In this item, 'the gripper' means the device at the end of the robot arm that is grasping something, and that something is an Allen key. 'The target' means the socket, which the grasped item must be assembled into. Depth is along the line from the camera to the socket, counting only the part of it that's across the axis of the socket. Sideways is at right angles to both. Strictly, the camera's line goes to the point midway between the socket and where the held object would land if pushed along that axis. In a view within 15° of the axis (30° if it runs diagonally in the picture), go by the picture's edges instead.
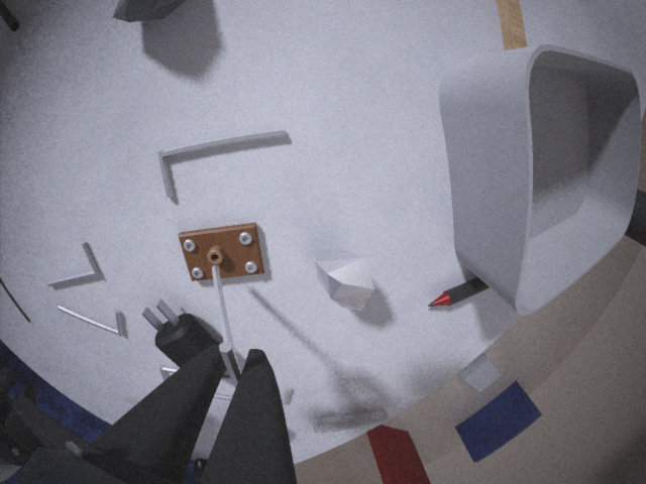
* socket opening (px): x=214, y=257
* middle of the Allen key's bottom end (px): x=215, y=267
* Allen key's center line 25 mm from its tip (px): x=221, y=308
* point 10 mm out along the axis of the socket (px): x=210, y=268
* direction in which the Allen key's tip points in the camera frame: [-0.39, -0.53, 0.75]
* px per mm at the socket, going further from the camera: 1.9
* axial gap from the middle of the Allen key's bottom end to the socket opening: 3 mm
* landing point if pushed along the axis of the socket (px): x=216, y=264
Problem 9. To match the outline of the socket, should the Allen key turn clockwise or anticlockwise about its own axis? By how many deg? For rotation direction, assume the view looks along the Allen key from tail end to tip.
Can't tell exactly from this view: probably between 26° clockwise and 9° anticlockwise. I'd look again from closer, or from another side.
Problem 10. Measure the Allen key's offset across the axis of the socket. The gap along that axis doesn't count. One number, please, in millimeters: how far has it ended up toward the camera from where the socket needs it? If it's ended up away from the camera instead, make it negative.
-3 mm
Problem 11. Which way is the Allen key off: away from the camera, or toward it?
away
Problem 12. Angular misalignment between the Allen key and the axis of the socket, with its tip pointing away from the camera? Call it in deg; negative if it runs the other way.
-2
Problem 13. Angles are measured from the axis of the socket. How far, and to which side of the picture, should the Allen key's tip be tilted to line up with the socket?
18° to the right
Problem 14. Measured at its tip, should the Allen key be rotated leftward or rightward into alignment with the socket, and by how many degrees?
Rightward, 18°
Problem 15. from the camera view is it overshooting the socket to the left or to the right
to the right
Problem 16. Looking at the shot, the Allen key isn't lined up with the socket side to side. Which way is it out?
Right
